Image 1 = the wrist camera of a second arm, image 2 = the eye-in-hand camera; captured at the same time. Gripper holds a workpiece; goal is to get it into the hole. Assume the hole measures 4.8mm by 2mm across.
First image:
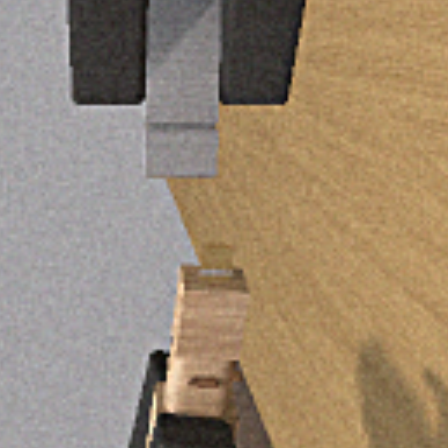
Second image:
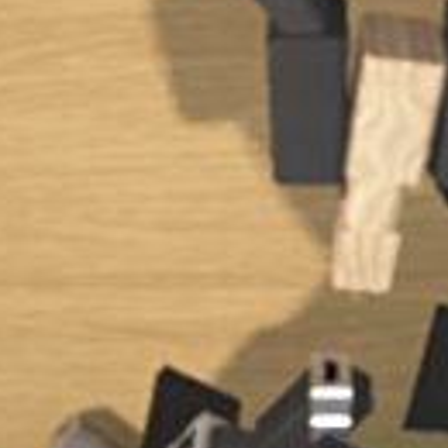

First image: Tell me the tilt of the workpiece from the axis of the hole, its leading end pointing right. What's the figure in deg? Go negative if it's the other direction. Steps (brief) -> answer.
Leading end at (218, 246)
20 mm back along its center line: (199, 378)
If it were straight, that would be at (212, 386)
The difference has a component of 13.3 px left
At about 7.38 px/mm, that's 13.3 / 7.38 = 1.8 mm
Its tail end leans asin(1.8 / 20) = 5° that way, so its leading end points right
Final answer: 5

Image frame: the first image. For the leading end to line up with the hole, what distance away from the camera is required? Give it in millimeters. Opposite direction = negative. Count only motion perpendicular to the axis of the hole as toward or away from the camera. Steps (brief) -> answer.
The first image: leading end at (218, 246), hole at (179, 173)
The second image: leading end at (355, 292), hole at (330, 371)
Let g be the gap along the axis, d the offset away from the first image's camera, and s the offset to the right in the first image
s ≈ 5.0 mm
In the first image it looks 9.1 mm out along the axis: 0.97 g - 0.24 d + 0.01 s = 9.1
In the second image it looks 3.2 mm across the axis (right is positive): 0.99 d - 0.12 s = 3.2
Solving: g = 10.3 mm, d = 3.8 mm
Final answer: -3.8

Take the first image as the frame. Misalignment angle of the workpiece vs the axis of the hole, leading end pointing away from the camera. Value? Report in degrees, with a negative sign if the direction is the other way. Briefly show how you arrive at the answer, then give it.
Leading end at (218, 246)
20 mm back along its center line: (199, 378)
If it were straight, that would be at (212, 386)
The difference has a component of 6.7 px away from the camera
At about 3.38 px/mm, that's 6.7 / 3.38 = 2.0 mm
Its tail end leans asin(2.0 / 20) = 6° that way, so its leading end points towards the camera
Final answer: -6

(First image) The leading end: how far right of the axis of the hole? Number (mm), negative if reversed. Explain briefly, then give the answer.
Leading end at (218, 246), hole at (179, 173)
Gap along the axis ≈ 10.3 mm
Pushed straight in, it lands at (221, 166)
Its miss has a component of 41.2 px right
Scale that way ≈ 8.18 px/mm
Offset = 41.2 / 8.18 = 5.0 mm
Final answer: 5.0
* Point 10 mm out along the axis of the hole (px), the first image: (178, 252)
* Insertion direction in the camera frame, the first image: [0.00, -0.99, -0.15]
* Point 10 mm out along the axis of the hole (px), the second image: (331, 319)
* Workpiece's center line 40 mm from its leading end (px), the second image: (403, 38)
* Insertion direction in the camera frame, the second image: [0.00, 0.85, 0.53]
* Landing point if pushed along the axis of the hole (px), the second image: (353, 345)

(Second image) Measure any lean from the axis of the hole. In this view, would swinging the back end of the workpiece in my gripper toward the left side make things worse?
No

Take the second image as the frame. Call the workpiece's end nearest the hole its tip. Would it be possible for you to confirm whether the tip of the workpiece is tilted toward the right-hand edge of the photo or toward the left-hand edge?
It is tilted toward the left-hand edge.
